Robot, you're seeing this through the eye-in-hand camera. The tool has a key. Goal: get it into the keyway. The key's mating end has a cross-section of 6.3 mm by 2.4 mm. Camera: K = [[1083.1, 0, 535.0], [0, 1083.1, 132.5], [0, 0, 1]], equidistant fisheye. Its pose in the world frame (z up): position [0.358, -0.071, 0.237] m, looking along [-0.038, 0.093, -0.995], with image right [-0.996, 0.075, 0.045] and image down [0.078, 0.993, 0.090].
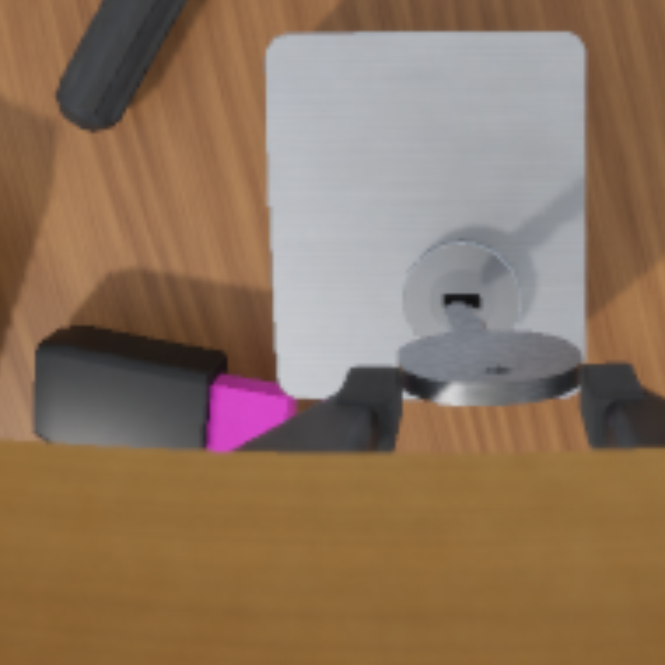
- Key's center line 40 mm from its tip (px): (494, 374)
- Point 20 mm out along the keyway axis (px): (459, 330)
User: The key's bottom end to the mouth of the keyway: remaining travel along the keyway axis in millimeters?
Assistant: Can't tell exactly from nearly end-on: about 0 to 19 mm. A look from the side would help.
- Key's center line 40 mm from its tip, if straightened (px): (451, 377)
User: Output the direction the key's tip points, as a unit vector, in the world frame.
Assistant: [0.16, -0.01, -0.99]
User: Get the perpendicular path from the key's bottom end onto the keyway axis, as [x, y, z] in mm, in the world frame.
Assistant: [-0.6, 0.0, 0.0]
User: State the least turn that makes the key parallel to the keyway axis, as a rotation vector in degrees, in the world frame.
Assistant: [0, 9, 0]
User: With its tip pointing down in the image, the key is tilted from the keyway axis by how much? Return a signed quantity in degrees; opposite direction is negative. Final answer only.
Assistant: 0.3
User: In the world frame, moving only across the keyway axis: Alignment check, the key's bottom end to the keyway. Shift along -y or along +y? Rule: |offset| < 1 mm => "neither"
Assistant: neither
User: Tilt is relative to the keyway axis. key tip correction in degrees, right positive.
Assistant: 8.9
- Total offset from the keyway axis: 0.6 mm
